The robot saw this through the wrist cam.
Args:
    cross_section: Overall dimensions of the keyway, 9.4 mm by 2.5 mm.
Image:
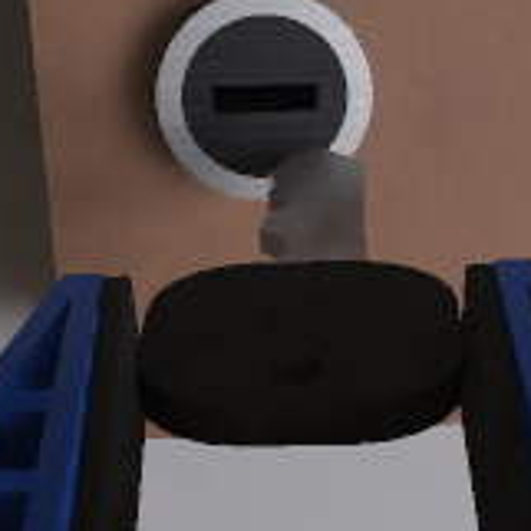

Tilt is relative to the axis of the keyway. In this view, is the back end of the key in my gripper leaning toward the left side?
Yes

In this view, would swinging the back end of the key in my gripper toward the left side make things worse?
Yes

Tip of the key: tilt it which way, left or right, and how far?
6° to the left

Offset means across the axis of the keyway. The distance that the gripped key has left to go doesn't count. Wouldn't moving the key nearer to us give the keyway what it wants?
Yes

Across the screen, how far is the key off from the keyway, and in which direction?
3.2 mm to the right
